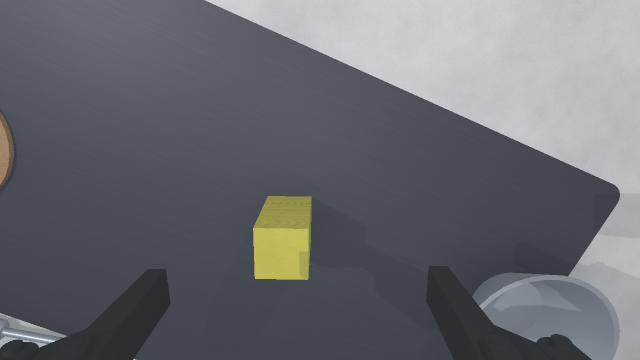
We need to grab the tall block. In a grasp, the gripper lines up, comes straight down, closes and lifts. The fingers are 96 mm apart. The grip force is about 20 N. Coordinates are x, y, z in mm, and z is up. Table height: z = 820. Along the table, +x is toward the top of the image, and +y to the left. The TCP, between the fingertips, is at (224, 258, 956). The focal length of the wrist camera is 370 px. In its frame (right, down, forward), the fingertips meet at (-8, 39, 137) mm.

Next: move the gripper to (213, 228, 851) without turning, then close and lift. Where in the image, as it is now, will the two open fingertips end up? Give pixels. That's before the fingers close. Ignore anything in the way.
(280, 213) and (428, 212)

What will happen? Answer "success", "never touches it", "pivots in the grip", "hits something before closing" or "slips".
hits something before closing

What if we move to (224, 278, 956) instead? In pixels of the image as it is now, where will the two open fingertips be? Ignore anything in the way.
(114, 286) and (373, 284)
